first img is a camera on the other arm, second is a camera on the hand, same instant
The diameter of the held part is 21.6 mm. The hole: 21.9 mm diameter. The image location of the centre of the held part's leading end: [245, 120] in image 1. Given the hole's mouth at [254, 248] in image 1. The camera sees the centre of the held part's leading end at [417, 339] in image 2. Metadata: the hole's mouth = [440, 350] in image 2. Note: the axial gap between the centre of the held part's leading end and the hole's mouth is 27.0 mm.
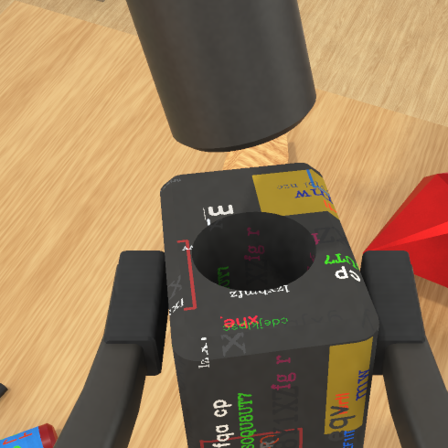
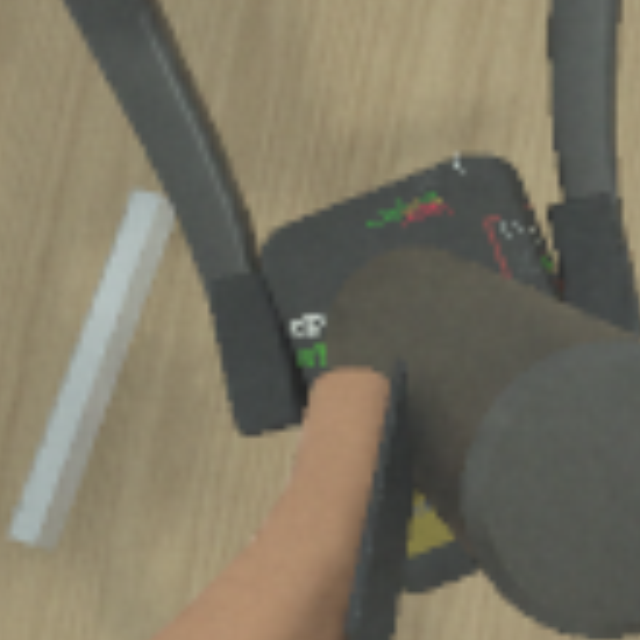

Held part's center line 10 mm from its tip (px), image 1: [227, 53]
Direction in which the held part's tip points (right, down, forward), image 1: [0.23, 0.78, 0.58]
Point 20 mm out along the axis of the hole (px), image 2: [425, 363]
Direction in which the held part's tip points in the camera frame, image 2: [-0.22, -0.08, 0.97]
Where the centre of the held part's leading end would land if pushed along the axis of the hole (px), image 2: [437, 324]
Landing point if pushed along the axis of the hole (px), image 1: [251, 260]
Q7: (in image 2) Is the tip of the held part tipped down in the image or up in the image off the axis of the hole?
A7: Up
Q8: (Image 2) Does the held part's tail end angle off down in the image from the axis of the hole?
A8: Yes
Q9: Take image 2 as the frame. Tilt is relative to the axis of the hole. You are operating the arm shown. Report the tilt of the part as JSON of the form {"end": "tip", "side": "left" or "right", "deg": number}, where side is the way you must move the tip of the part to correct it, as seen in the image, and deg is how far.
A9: {"end": "tip", "side": "right", "deg": 13}
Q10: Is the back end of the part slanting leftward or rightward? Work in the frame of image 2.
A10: It slants rightward.
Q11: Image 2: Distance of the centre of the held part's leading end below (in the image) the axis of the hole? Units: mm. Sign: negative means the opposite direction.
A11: -3.3
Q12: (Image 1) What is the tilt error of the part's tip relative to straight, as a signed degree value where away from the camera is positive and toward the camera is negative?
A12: -5°
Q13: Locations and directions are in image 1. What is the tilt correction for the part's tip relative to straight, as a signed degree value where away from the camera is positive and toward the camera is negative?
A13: +5°
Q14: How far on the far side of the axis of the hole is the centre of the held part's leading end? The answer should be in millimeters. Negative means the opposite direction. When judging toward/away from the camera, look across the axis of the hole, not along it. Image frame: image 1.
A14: -3.2
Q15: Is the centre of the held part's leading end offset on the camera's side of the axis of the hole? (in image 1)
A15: Yes
